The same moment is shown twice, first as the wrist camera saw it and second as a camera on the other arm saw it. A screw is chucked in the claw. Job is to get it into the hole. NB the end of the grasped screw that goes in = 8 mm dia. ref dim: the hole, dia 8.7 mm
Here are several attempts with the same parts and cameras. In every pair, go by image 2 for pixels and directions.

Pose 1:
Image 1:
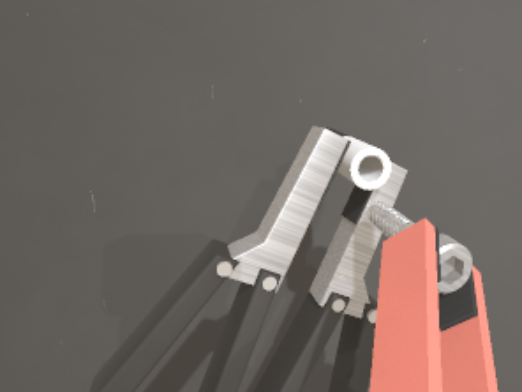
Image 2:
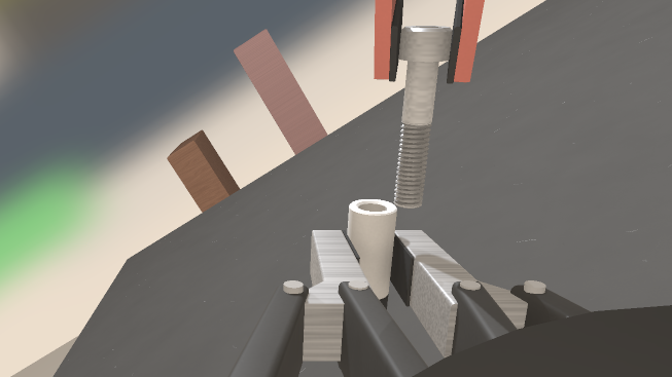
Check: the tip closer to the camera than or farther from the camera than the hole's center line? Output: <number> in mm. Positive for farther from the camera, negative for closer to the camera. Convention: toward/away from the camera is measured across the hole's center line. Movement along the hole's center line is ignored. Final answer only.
-9.4
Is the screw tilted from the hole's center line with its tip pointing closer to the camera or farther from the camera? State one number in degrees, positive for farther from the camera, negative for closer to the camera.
0
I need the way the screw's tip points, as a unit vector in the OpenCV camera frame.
[0.01, 0.92, 0.39]

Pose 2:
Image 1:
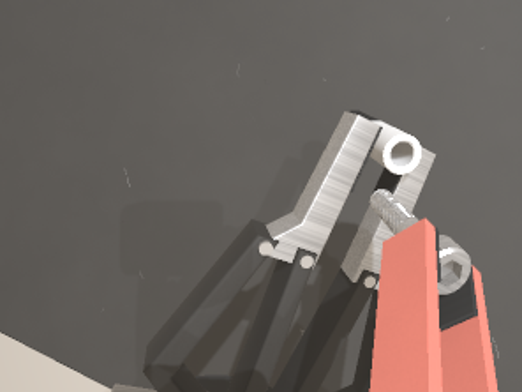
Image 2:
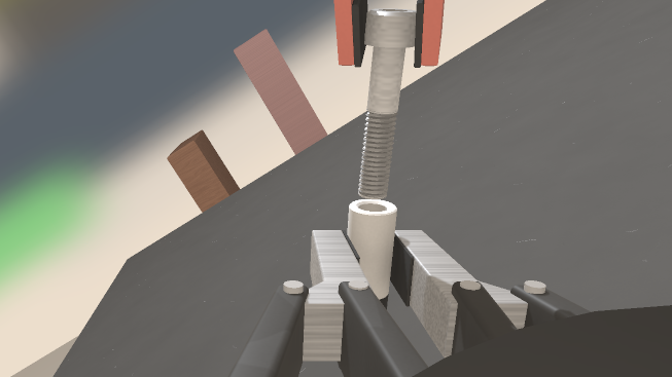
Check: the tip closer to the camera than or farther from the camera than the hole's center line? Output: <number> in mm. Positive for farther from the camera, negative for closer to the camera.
-16.3
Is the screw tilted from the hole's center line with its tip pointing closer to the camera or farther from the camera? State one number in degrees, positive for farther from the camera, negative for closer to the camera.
2
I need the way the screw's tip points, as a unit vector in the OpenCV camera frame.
[-0.01, 0.90, 0.43]
